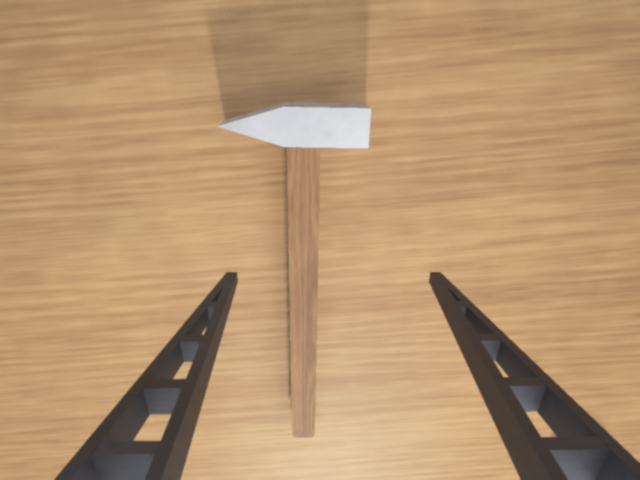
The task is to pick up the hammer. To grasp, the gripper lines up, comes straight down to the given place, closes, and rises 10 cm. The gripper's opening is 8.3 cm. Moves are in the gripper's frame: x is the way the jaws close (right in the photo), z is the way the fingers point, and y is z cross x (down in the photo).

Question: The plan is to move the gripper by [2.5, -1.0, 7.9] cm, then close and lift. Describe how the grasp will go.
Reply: A finger hits the hammer on the way in.

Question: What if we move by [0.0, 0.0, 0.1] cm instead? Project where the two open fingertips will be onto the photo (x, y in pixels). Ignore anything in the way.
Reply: [237, 275] and [428, 275]

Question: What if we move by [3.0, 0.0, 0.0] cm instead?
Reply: [308, 276] and [498, 276]

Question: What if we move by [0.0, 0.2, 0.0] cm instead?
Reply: [238, 281] and [428, 281]

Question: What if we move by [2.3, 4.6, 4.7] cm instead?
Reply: [295, 302] and [435, 302]

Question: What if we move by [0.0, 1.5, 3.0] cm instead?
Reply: [249, 270] and [410, 270]

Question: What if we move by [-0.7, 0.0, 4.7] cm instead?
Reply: [239, 231] and [393, 232]

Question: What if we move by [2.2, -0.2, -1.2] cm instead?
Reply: [287, 289] and [491, 288]

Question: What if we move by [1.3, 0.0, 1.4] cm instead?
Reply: [269, 261] and [448, 261]
